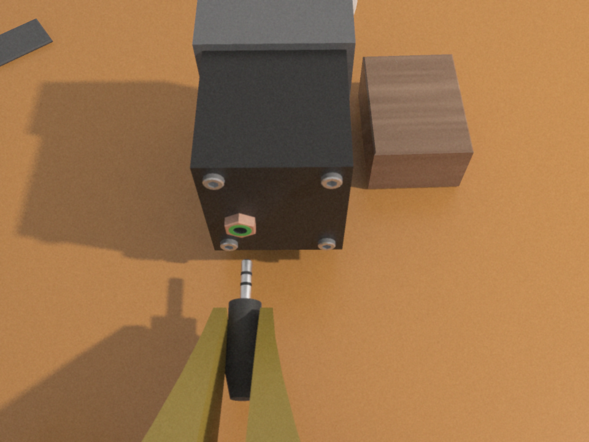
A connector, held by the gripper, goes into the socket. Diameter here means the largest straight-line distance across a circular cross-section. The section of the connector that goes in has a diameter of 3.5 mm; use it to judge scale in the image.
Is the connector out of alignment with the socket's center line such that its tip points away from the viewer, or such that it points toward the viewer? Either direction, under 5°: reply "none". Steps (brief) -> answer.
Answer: Tip at [246, 260]
30 mm back along its center line: [243, 356]
If it were straight, that would be at [242, 355]
The difference has a component of 1.3 px away from the viewer
At about 0.98 px/mm, that's 1.3 / 0.98 = 1.3 mm
Its tail end leans asin(1.3 / 30) = 2° that way, so its tip points toward the viewer
Answer: none
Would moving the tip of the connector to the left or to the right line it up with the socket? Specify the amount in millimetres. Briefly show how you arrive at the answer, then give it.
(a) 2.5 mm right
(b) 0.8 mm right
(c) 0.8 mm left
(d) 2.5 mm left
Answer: Tip at [246, 260], socket at [240, 230]
Gap along the axis ≈ 5.8 mm
Pushed straight in, it lands at [247, 244]
Its miss has a component of 8.1 px to the right
Scale that way ≈ 3.23 px/mm
Offset = 8.1 / 3.23 = 2.5 mm
Answer: d
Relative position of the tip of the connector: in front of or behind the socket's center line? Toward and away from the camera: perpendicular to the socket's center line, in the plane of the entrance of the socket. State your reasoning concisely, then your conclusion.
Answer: Tip at [246, 260], socket at [240, 230]
Gap along the axis ≈ 5.8 mm
Pushed straight in, it lands at [247, 244]
Its miss has a component of 13.2 px away from the viewer
Scale that way ≈ 1.48 px/mm
Offset = 13.2 / 1.48 = 8.9 mm
Answer: behind
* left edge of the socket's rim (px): [233, 230]
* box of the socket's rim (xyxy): [233, 227, 247, 233]
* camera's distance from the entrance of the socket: 17.7 cm
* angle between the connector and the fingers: 33°
